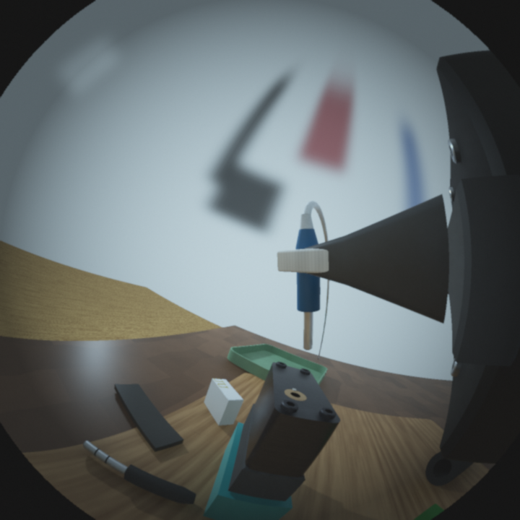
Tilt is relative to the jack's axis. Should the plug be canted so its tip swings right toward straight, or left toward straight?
Left

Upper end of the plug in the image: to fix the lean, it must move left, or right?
right

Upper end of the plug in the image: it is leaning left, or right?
left

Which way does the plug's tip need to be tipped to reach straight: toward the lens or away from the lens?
Toward the lens, by 19°.

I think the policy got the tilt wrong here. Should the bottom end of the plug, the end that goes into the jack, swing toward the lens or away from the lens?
toward

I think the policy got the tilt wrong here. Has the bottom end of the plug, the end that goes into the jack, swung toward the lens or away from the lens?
away

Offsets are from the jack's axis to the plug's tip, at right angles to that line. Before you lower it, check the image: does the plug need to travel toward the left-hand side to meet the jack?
No

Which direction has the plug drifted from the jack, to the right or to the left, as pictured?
It has drifted to the left.
